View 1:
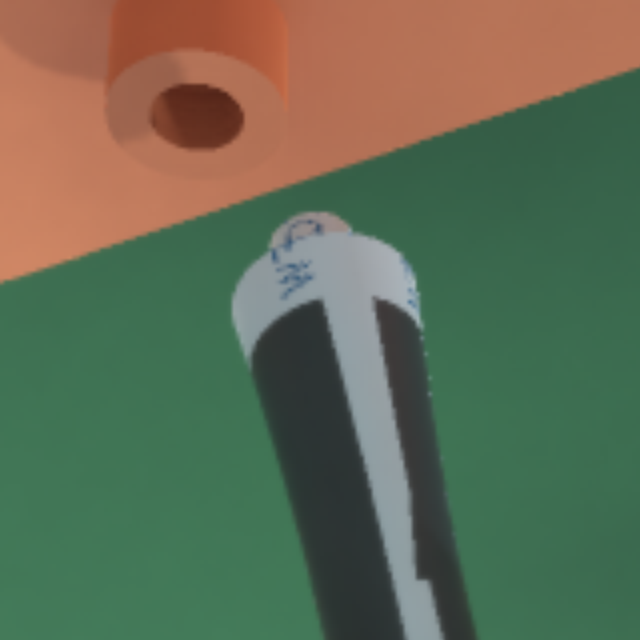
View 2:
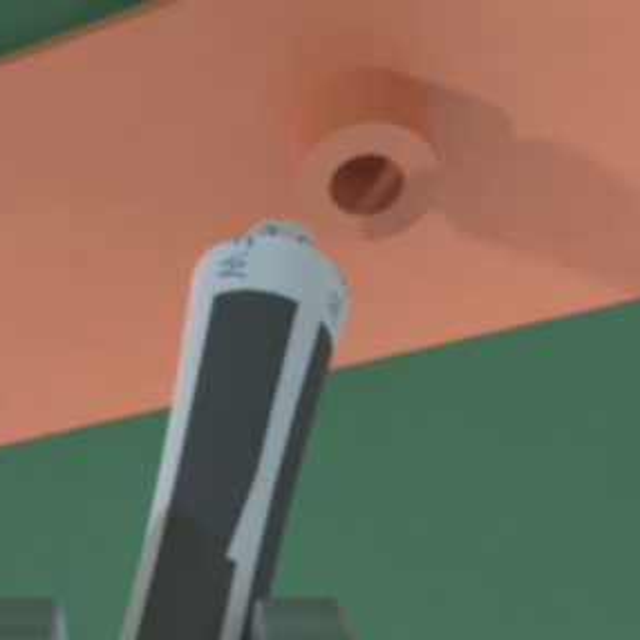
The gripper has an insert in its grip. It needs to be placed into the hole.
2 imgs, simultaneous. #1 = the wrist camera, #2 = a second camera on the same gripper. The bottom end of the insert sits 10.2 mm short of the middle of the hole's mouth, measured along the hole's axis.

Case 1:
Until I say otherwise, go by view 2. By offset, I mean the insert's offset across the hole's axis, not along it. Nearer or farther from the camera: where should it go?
farther
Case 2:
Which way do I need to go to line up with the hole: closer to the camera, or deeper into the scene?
Deeper into the scene.
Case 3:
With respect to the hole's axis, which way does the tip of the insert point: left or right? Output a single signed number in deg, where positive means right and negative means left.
10
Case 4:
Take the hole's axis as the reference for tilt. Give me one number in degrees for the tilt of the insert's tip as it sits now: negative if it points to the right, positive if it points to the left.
-10°
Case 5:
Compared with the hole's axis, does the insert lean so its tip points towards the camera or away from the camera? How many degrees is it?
towards, 2°
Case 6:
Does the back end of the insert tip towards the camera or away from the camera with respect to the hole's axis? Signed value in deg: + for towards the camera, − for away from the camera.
-2
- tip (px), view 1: [311, 241]
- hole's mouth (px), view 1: [196, 117]
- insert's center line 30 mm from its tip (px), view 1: [391, 596]
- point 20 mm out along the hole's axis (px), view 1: [189, 346]
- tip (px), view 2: [280, 245]
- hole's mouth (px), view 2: [366, 185]
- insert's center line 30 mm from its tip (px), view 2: [209, 558]
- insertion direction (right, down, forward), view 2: [0.05, -0.82, 0.57]
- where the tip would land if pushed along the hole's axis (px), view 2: [279, 166]
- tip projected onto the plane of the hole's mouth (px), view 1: [311, 130]
